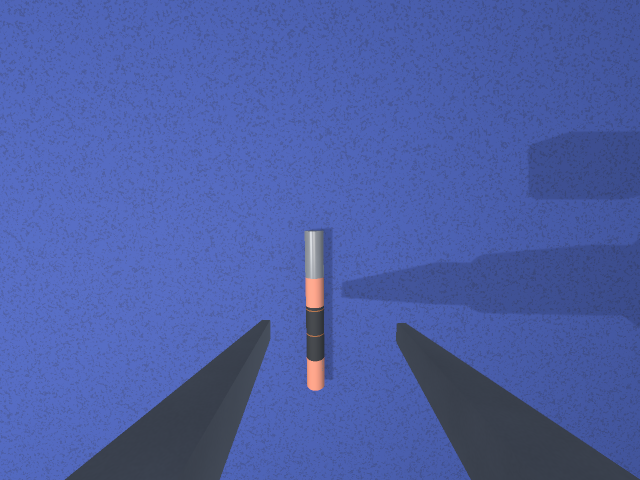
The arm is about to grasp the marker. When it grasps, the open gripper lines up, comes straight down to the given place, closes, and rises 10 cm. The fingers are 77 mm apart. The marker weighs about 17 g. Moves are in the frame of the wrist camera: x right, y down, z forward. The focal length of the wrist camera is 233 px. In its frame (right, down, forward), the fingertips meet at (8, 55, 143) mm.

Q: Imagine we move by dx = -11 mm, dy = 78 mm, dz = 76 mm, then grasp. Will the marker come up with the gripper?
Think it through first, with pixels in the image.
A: Open fingertips: (276, 380) and (358, 382)
Their height above the table: 2 mm
Way in: clear.
The fingers overlap it by 14 mm from their tips.
Width at the pads: 15 mm
Once gripped, the pads press on it head-on.
Weight: about 17 g
Center of mass: (314, 309), 69 mm horizontally from the middle of where it's gripped
The pads can hold that.
Answer: Yes.

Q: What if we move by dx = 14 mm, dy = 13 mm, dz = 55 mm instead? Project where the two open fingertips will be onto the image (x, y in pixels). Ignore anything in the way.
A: (300, 320) and (391, 321)

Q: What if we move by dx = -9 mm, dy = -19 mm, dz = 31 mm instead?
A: (267, 288) and (370, 290)
